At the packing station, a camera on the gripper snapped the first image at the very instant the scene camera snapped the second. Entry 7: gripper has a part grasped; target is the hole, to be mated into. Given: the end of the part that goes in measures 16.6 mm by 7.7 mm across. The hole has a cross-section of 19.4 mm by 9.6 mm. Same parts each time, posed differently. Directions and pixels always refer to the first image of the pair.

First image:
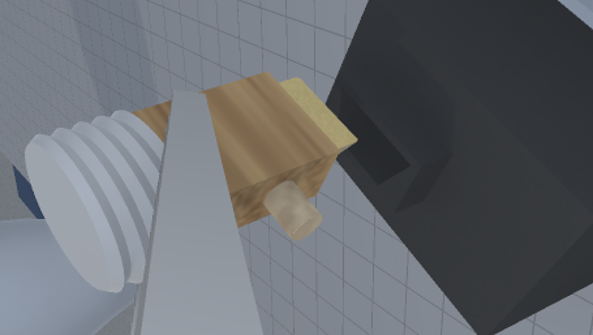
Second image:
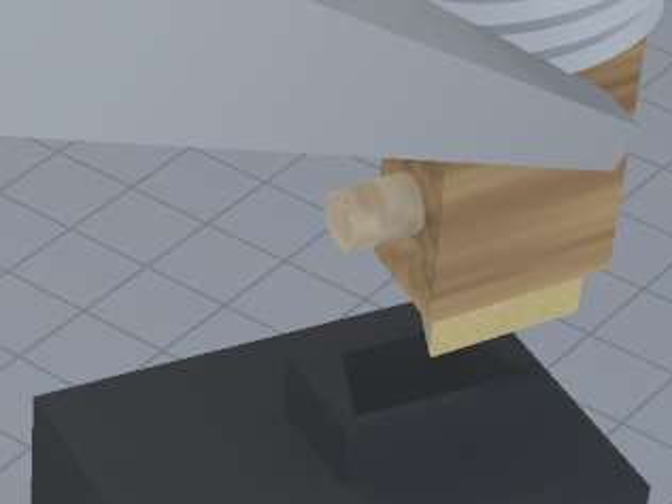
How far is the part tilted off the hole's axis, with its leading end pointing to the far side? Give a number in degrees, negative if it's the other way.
6
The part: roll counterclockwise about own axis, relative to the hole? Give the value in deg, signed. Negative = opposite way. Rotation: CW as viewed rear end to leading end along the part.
0
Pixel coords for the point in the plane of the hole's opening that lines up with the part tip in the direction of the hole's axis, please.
[344, 114]

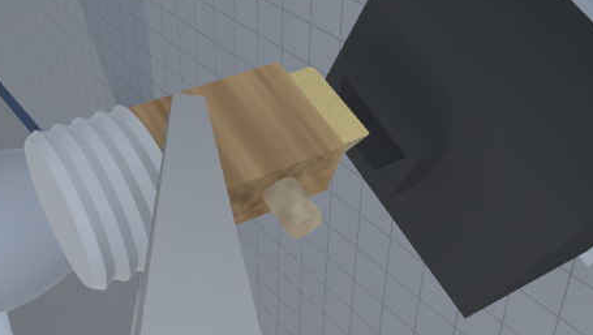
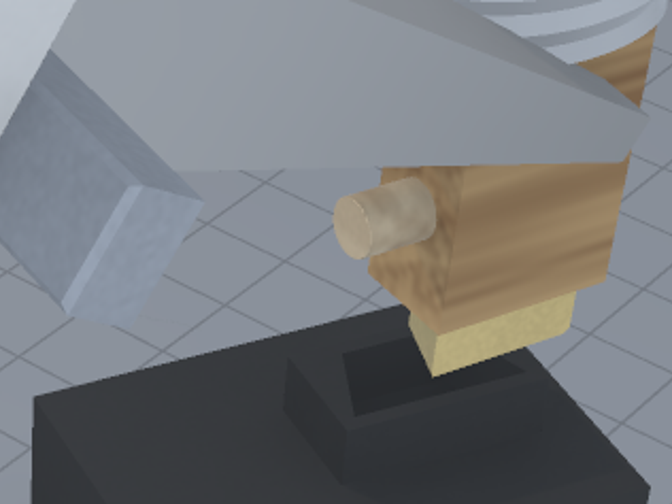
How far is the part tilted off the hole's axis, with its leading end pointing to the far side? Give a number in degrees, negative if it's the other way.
-1
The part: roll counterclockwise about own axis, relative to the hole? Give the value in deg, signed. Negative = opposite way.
7
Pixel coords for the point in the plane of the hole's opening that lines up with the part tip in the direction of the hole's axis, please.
[369, 100]

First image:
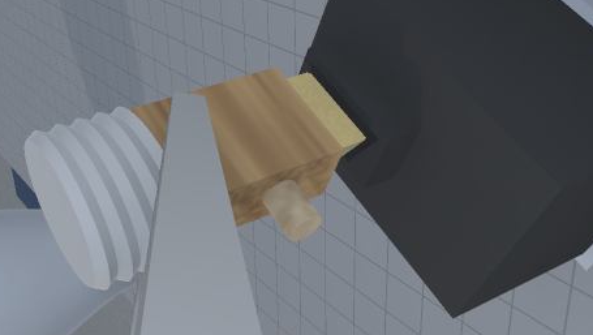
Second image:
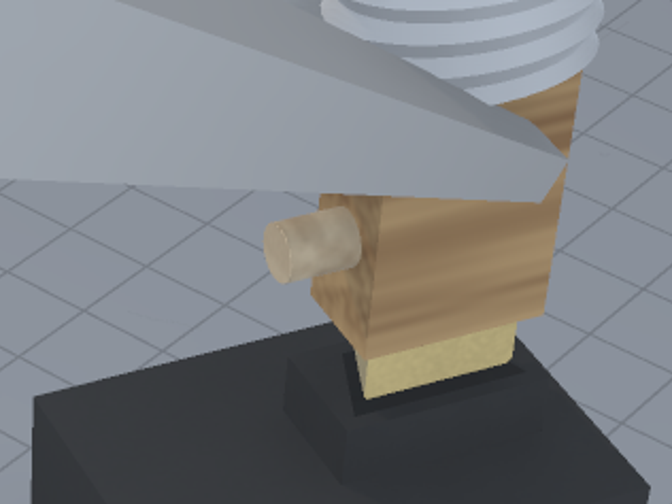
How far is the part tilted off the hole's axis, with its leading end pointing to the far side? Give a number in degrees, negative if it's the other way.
0
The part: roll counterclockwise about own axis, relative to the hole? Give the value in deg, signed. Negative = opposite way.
0
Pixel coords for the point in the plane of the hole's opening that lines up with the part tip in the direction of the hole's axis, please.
[335, 118]

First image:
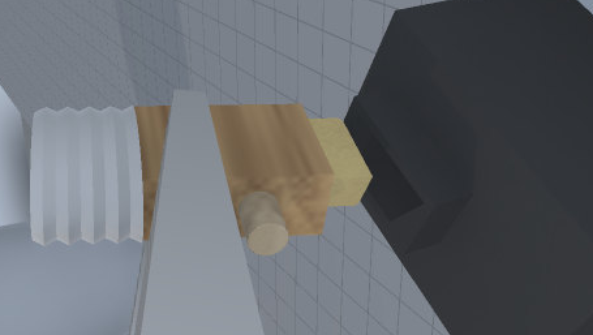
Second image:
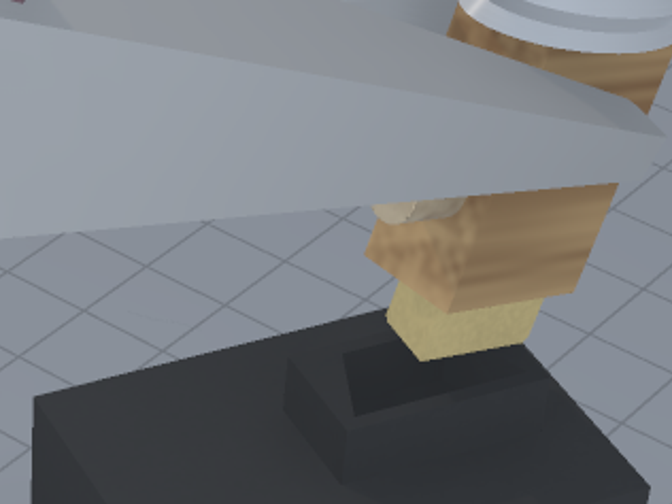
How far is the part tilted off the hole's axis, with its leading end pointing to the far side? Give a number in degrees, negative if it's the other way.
-12
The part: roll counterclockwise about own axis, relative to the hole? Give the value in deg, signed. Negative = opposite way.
16
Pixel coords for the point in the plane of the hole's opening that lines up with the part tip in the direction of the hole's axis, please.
[366, 162]

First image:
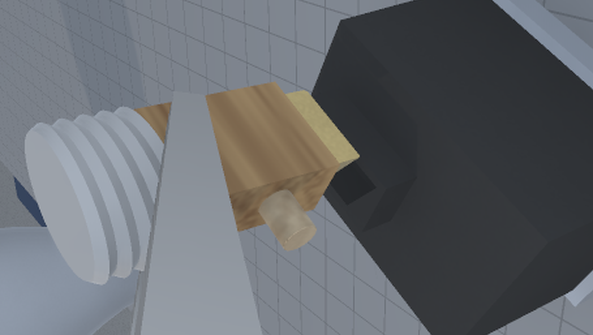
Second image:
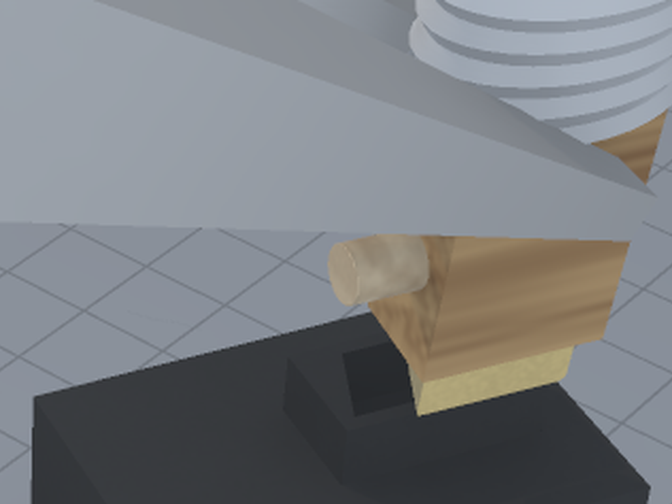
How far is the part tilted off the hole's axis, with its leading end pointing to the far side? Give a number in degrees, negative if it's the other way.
5
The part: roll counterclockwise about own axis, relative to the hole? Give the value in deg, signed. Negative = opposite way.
0
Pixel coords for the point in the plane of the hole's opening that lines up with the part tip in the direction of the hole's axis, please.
[338, 132]
